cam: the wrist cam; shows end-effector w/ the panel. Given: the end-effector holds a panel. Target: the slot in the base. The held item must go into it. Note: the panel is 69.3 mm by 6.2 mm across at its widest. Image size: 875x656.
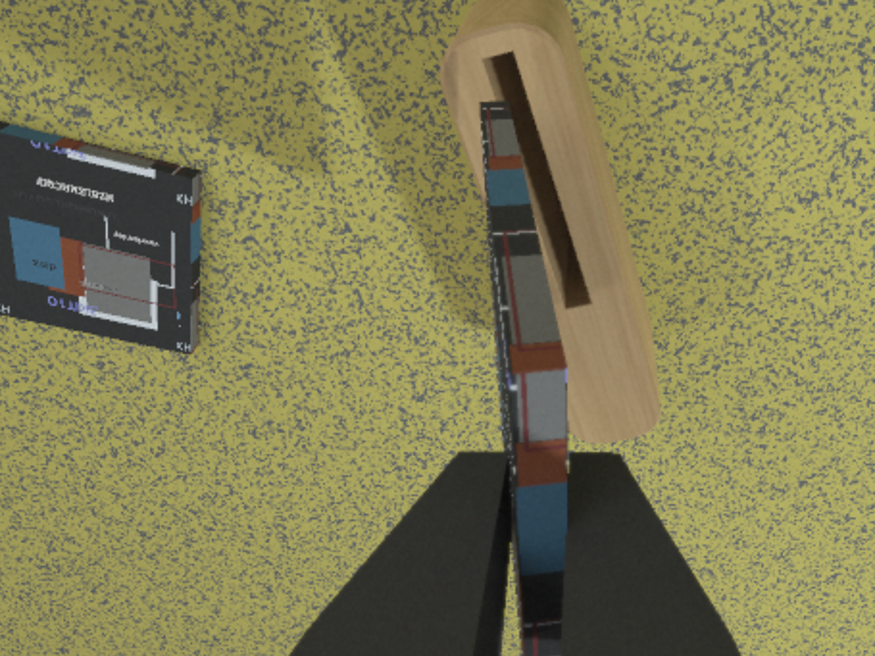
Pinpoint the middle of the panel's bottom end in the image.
(501, 244)

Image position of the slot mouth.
(541, 192)

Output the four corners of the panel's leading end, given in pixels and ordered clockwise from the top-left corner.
(479, 101), (508, 100), (520, 362), (496, 364)

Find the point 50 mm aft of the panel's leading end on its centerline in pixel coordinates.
(517, 370)

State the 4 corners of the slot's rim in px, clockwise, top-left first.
(482, 59), (513, 51), (591, 303), (565, 309)

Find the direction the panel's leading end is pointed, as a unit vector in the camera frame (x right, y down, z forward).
[-0.16, -0.47, 0.87]

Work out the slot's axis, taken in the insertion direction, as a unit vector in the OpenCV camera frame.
[0.01, -0.52, 0.85]

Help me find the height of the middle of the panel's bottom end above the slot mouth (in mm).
13.9 mm

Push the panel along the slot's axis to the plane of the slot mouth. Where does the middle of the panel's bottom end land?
(507, 217)

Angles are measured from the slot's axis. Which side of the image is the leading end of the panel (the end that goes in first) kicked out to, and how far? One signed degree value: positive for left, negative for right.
9°

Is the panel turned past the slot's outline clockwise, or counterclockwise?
clockwise

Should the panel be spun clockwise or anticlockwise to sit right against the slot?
anticlockwise

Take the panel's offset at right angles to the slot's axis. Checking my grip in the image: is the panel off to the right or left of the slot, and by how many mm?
Left, 7.3 mm

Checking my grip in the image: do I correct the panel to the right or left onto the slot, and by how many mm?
Right, 7.3 mm

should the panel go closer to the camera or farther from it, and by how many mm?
closer to the camera, 8.4 mm

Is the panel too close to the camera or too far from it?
Too far

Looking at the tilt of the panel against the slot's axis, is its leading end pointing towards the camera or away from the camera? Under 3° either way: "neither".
Away

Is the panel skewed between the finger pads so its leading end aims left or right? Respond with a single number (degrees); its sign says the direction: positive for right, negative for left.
-9
